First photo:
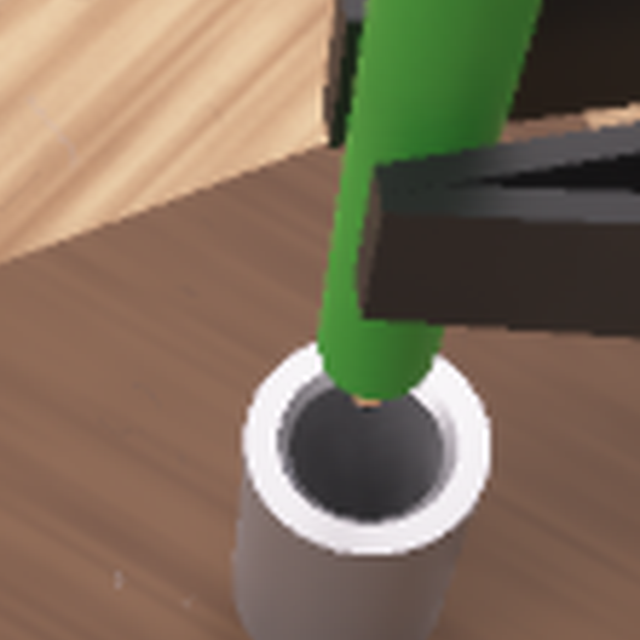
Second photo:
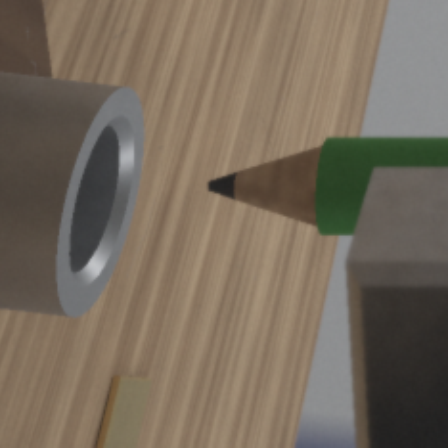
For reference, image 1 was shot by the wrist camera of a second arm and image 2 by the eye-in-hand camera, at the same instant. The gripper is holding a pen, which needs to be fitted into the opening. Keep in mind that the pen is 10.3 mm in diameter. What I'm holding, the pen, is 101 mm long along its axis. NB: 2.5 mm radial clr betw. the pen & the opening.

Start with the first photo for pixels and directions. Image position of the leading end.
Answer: x=364, y=405
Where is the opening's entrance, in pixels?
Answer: x=367, y=442
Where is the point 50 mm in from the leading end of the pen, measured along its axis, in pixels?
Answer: x=432, y=93
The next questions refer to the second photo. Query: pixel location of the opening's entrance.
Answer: x=103, y=199
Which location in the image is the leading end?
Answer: x=208, y=185
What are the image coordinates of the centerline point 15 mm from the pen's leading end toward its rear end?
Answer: x=345, y=185
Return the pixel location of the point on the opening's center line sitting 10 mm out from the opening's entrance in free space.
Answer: x=195, y=210
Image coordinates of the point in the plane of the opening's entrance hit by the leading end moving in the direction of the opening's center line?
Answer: x=110, y=174
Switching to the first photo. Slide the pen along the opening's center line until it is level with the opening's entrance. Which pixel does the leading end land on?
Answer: x=352, y=463
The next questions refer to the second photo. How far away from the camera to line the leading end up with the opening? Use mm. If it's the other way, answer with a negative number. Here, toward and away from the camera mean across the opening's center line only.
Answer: -0.4
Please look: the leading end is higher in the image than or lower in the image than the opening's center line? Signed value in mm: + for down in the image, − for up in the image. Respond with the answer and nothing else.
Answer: -2.7
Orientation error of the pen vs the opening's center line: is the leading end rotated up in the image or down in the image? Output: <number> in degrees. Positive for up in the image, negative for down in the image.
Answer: -6
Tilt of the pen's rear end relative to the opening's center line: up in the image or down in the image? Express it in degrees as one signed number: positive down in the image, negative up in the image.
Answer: -6
